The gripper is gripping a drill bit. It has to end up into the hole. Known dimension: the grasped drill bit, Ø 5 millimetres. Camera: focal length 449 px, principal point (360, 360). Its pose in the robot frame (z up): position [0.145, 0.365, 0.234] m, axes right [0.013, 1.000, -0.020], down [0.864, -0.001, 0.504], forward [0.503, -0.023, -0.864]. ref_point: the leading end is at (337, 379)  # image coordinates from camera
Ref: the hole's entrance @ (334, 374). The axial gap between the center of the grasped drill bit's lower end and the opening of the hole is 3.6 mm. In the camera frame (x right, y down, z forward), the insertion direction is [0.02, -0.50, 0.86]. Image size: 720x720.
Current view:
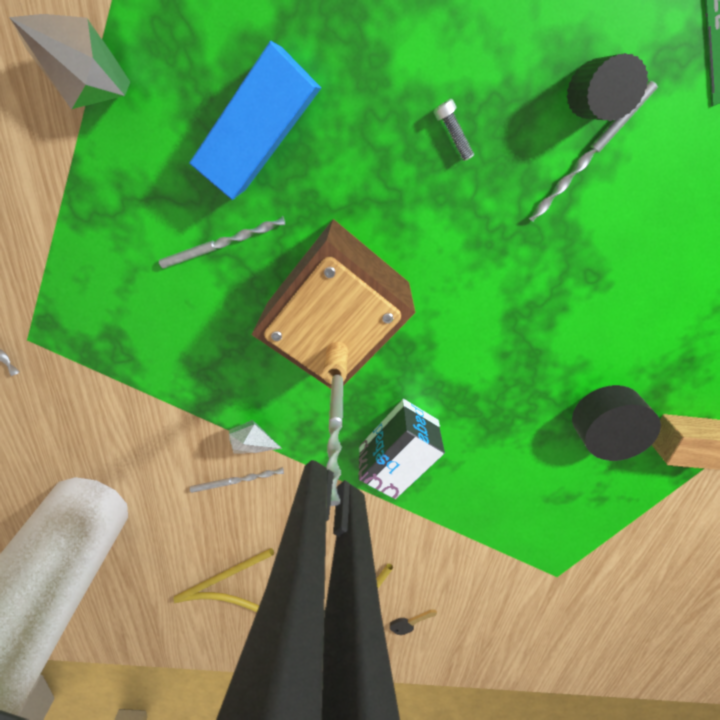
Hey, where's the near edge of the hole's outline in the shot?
(335, 368)
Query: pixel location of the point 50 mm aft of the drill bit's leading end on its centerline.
(334, 455)
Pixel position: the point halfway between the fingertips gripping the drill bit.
(335, 478)
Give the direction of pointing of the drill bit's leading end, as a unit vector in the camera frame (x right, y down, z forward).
[-0.02, -0.48, 0.88]
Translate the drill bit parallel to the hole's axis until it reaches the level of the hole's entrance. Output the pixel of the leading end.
(337, 374)
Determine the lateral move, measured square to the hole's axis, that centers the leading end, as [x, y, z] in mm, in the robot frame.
[-0.2, -1.6, 0.0]
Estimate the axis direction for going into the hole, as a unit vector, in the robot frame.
[0.00, 0.00, -1.00]
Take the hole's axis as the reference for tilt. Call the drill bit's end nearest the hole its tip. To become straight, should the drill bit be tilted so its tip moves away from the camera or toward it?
It should be tilted so its tip moves toward the camera.
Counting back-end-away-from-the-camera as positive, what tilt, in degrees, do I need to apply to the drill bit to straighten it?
2 degrees
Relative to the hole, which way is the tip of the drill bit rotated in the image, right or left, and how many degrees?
Left, 2 degrees
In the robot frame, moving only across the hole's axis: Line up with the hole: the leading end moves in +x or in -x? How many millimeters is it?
-x, 0.2 mm
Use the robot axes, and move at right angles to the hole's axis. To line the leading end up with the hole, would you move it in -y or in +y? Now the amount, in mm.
-y, 1.6 mm
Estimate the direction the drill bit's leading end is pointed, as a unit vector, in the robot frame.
[0.03, -0.04, -1.00]
